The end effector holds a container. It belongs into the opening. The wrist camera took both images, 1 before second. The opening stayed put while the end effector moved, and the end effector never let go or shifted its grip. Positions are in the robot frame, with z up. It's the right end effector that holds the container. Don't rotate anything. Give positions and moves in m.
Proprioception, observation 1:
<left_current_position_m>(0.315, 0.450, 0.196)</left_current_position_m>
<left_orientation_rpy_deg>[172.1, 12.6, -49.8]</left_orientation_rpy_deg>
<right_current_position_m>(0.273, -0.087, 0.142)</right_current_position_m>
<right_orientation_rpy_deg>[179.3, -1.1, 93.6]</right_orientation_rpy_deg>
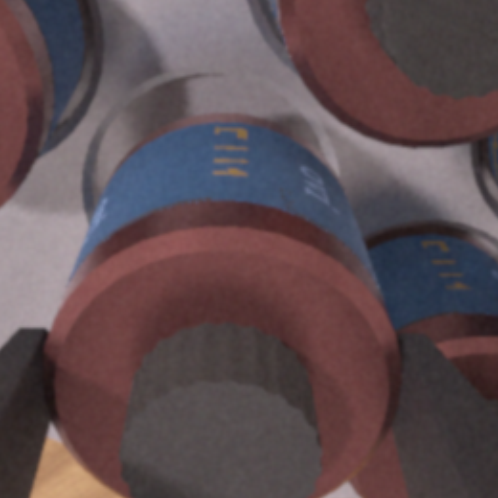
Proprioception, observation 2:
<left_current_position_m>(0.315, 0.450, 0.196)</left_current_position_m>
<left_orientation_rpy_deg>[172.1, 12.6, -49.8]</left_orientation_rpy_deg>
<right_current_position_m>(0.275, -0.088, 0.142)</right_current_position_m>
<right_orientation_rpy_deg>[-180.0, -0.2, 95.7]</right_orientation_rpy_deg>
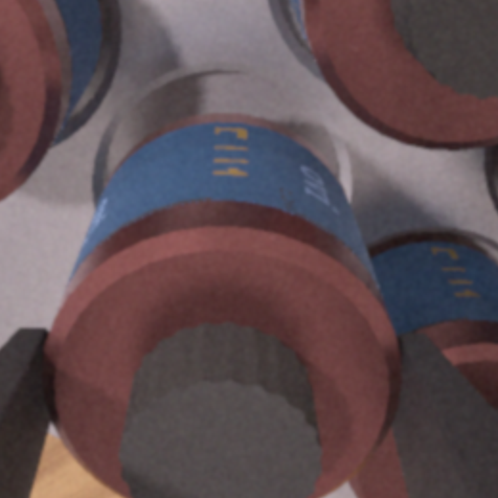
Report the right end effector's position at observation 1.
(0.273, -0.087, 0.142)
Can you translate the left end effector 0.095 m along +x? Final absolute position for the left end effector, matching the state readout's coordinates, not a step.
(0.410, 0.450, 0.196)
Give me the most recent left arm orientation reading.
[172.1, 12.6, -49.8]
